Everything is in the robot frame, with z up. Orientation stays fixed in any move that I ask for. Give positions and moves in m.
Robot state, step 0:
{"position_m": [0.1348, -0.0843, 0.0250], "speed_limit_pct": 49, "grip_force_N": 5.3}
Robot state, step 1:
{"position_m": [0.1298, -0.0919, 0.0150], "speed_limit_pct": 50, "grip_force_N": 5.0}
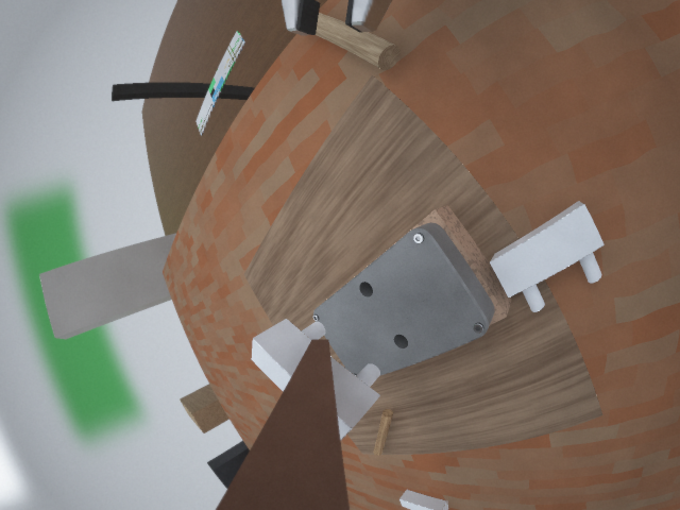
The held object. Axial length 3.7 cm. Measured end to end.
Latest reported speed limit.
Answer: 50%

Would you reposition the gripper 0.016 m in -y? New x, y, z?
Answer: [0.1298, -0.1079, 0.0150]

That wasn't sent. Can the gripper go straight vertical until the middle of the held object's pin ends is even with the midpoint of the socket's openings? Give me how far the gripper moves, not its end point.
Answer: [0.0000, 0.0000, -0.0283]

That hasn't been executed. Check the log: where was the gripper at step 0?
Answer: [0.1348, -0.0843, 0.0250]
